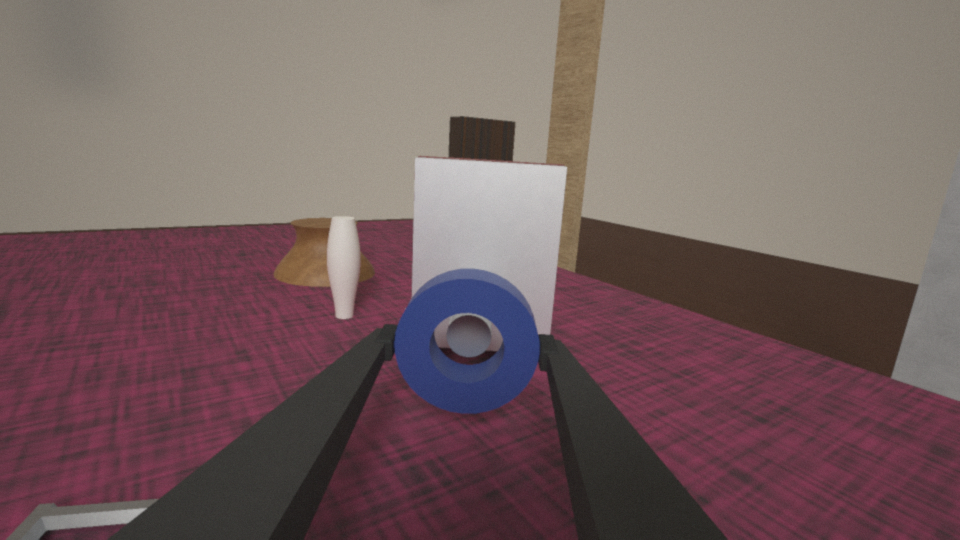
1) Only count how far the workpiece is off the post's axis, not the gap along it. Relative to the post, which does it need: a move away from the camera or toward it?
away
